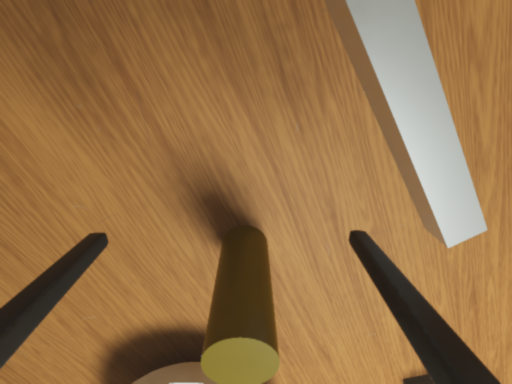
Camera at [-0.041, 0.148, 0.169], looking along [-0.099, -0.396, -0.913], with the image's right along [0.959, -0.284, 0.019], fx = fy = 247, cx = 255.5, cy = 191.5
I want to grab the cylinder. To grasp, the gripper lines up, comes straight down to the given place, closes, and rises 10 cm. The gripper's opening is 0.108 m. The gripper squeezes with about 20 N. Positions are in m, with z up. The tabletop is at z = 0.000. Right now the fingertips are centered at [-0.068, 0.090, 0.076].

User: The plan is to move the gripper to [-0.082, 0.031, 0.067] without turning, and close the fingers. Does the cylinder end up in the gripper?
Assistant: Yes.
